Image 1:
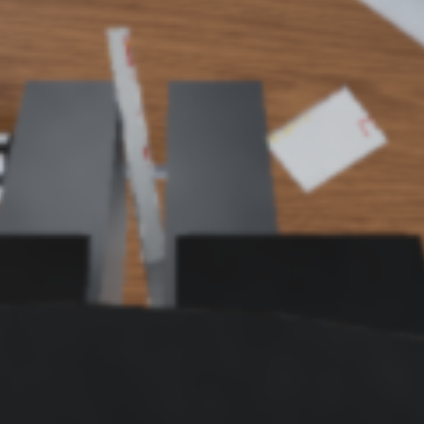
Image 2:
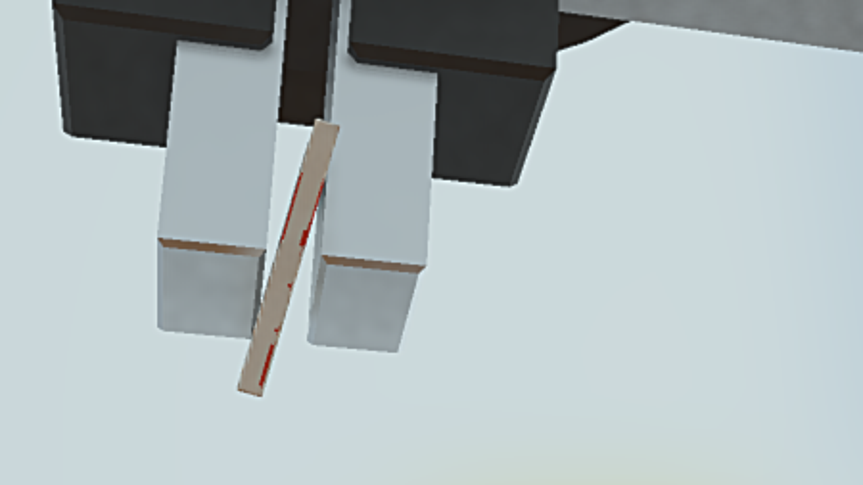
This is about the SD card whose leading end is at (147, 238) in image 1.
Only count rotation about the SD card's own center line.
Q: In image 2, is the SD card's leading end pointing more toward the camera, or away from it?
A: Toward
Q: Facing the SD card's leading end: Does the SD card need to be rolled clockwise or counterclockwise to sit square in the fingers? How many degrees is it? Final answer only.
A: Counterclockwise, 11°
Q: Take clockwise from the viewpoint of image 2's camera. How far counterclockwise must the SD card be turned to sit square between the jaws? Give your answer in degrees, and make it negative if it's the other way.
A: 11
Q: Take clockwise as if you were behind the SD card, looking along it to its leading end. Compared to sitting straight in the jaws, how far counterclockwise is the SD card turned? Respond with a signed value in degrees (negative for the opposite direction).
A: 11
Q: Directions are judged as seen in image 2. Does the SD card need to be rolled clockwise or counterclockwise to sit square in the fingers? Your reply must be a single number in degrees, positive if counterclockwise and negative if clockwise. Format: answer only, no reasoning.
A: 11
